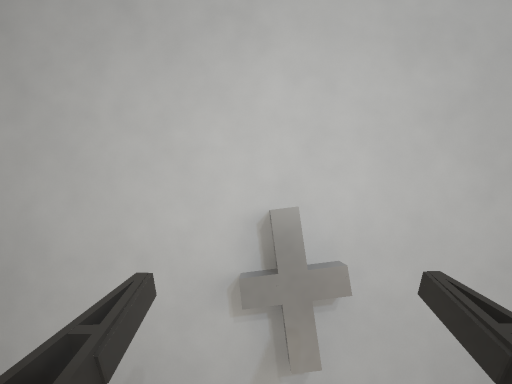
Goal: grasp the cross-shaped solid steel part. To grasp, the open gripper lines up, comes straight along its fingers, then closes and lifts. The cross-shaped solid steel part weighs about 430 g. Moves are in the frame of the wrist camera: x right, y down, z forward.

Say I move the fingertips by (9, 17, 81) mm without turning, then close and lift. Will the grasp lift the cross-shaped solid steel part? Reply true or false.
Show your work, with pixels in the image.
Open fingertips: (215, 264) and (354, 263)
Their height above the table: 8 mm
Way in: clear.
The fingers overlap it by 13 mm from their tips.
Width at the pads: 73 mm
Once gripped, the pads press on it head-on.
Weight: about 430 g
Center of mass: (293, 283)
The pads can hold that.
Answer: true

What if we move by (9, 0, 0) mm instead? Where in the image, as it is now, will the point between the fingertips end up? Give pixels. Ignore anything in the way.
(311, 283)

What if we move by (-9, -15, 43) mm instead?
(260, 226)

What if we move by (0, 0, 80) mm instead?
(272, 239)

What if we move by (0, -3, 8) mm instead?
(284, 269)
